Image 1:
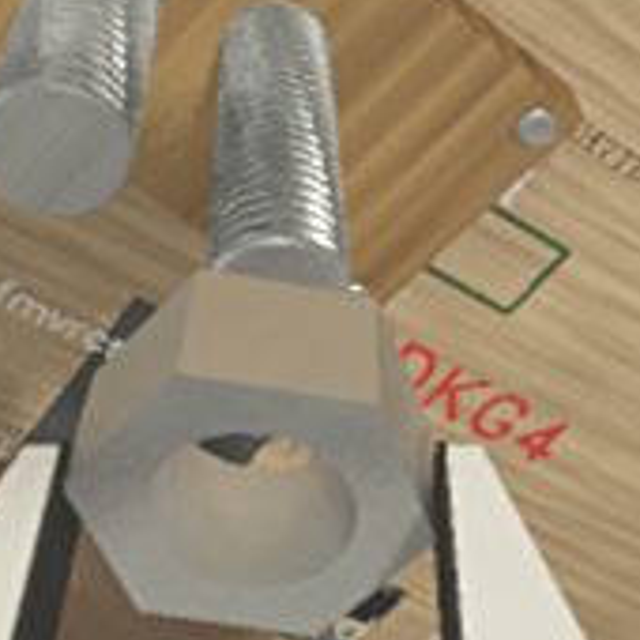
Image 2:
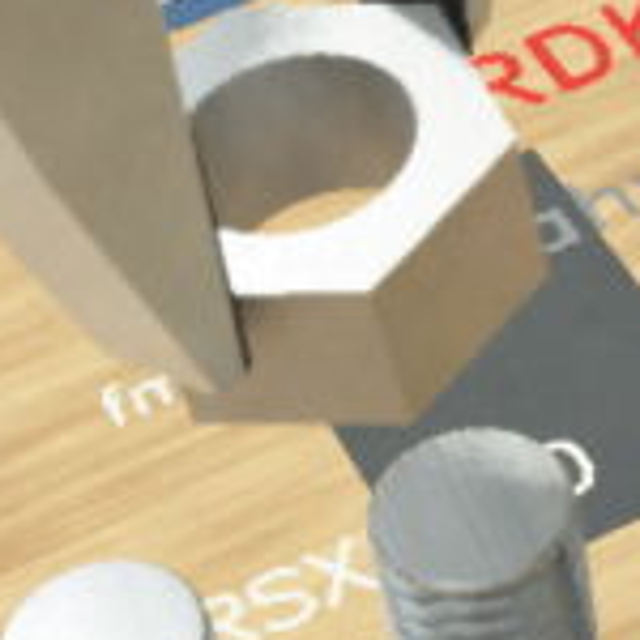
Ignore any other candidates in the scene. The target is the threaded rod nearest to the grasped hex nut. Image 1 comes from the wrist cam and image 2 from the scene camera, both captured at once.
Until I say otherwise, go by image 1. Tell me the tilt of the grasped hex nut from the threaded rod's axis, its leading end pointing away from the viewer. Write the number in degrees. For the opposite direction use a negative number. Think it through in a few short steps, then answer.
If it were straight, the grasped hex nut would be seen about 43° from end-on
It's seen about 41° from end-on
Its back end leans 43 - 41 = 2° toward the viewer, so its leading end points away from the viewer
Answer: 2
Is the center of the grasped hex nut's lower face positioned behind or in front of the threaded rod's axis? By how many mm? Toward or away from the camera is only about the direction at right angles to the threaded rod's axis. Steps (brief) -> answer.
Image 1: leading end at (264, 398), threaded rod at (278, 299)
Image 2: leading end at (339, 278), threaded rod at (470, 504)
Let g be the gap along the axis, d the offset away from image 1's camera, and s the offset to the right in image 1
s ≈ -1.3 mm
In image 1 it looks 8.6 mm out along the axis: 0.62 g + 0.79 d + 0.01 s = 8.6
In image 2 it looks 16.8 mm out along the axis: 0.64 g - 0.47 d + 0.6 s = 16.8
Solving: g = 22.5 mm, d = -6.8 mm
Answer: In front, 6.8 mm
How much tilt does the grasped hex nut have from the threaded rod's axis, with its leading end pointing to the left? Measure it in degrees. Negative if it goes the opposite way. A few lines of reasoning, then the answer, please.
Leading end at (264, 398)
10 mm back along its center line: (255, 481)
If it were straight, that would be at (263, 484)
The difference has a component of 8.8 px to the left
At about 12.47 px/mm, that's 8.8 / 12.47 = 0.7 mm
Its back end leans asin(0.7 / 10) = 4° that way, so its leading end points to the right
Answer: -4
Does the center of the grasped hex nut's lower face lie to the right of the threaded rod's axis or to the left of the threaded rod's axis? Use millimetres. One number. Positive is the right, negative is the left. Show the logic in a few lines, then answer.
Leading end at (264, 398), threaded rod at (278, 299)
Gap along the axis ≈ 22.5 mm
Pushed straight on, it lands at (265, 248)
Its miss has a component of 12.8 px to the left
Scale that way ≈ 9.63 px/mm
Offset = 12.8 / 9.63 = 1.3 mm
Answer: -1.3
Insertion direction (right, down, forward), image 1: [-0.05, -0.54, 0.84]
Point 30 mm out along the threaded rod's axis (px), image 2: (417, 215)
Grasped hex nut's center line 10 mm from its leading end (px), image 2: (306, 179)
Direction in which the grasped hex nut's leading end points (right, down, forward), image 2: [0.14, 0.68, 0.72]
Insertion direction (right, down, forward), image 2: [0.08, 0.72, 0.69]
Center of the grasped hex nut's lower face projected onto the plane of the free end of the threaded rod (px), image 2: (385, 488)
